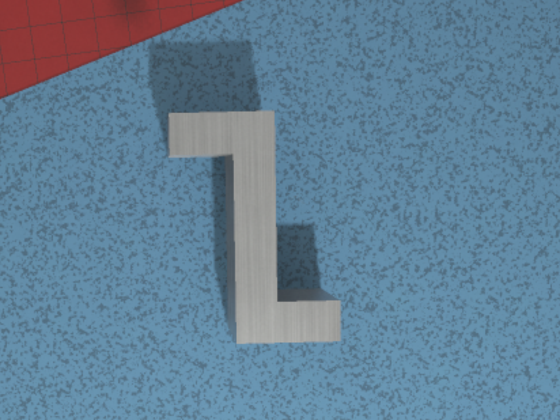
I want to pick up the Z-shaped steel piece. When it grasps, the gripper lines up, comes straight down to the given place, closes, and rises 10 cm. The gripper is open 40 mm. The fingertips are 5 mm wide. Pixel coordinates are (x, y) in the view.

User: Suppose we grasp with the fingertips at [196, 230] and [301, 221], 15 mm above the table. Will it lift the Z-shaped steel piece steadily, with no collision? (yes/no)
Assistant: yes
